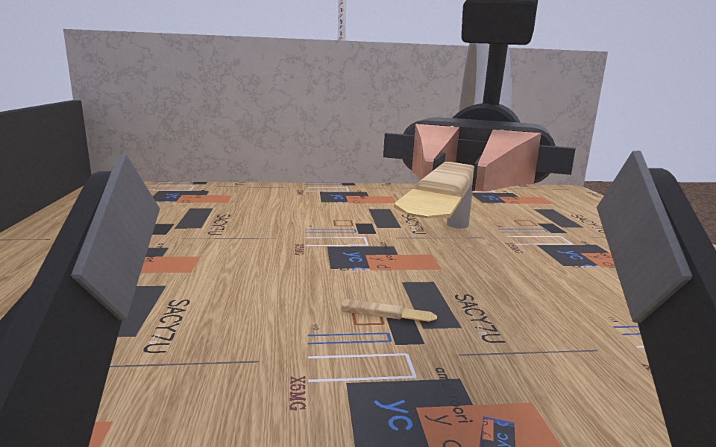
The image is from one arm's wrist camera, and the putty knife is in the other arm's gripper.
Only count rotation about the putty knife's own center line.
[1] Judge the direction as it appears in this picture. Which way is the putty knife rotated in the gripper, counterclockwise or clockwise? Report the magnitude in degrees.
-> Clockwise, 3 degrees

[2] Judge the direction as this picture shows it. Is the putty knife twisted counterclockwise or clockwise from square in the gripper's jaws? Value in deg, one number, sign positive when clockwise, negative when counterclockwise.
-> 3
